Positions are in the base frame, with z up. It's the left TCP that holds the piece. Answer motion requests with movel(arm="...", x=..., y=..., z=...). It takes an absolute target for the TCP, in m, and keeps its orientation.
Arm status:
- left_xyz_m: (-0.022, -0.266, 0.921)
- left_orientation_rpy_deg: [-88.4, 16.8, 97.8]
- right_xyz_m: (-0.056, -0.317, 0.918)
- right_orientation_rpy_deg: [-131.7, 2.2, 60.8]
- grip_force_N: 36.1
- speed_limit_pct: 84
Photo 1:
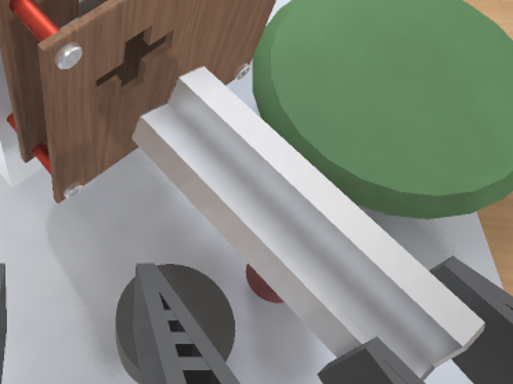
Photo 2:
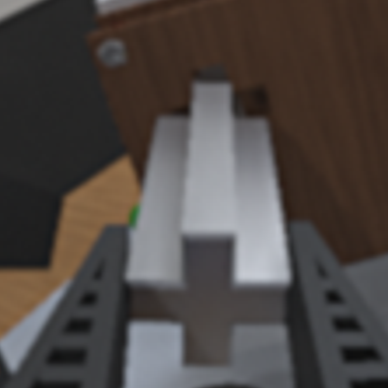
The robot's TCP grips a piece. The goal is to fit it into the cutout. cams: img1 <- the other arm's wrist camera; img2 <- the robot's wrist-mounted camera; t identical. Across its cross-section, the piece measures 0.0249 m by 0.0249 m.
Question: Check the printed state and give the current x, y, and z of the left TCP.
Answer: (-0.022, -0.266, 0.921)

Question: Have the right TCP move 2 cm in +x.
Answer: movel(arm="right", x=-0.036, y=-0.317, z=0.918)
